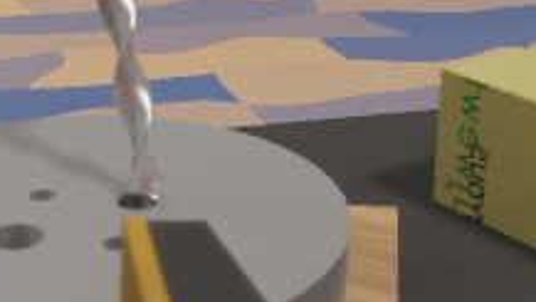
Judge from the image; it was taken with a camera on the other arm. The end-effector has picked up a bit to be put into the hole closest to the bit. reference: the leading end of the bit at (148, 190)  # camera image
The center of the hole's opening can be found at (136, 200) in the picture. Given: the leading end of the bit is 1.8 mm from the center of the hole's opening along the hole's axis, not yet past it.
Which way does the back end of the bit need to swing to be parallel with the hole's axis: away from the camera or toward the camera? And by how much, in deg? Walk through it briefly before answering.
If it were straight, the bit would be seen about 66° from end-on
It's seen about 87° from end-on
Its back end leans 87 - 66 = 21° away from the camera, so its lower end points toward the camera
So: toward, 21°

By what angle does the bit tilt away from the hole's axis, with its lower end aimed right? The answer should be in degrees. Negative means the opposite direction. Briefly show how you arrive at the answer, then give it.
Lower end at (148, 190)
30 mm back along its center line: (125, 49)
If it were straight, that would be at (144, 54)
The difference has a component of 19.1 px left
At about 4.82 px/mm, that's 19.1 / 4.82 = 4.0 mm
Its back end leans asin(4.0 / 30) = 8° that way, so its lower end points right
So: 8

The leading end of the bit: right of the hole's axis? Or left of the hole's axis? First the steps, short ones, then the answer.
Lower end at (148, 190), hole at (136, 200)
Gap along the axis ≈ 1.8 mm
Pushed straight in, it lands at (148, 198)
Its miss has a component of 11.6 px right
Scale that way ≈ 4.72 px/mm
Offset = 11.6 / 4.72 = 2.5 mm
So: right

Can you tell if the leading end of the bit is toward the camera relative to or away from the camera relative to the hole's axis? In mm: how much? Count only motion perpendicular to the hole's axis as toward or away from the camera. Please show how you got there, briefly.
Lower end at (148, 190), hole at (136, 200)
Gap along the axis ≈ 1.8 mm
Pushed straight in, it lands at (148, 198)
Its miss has a component of 2.2 px away from the camera
Scale that way ≈ 1.92 px/mm
Offset = 2.2 / 1.92 = 1.1 mm
So: away, 1.1 mm

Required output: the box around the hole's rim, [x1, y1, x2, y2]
[116, 192, 156, 208]

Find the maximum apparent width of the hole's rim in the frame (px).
40 px

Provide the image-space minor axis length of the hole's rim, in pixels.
16 px

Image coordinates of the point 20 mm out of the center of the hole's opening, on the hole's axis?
(134, 111)

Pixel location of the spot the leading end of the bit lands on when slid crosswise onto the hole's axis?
(136, 192)
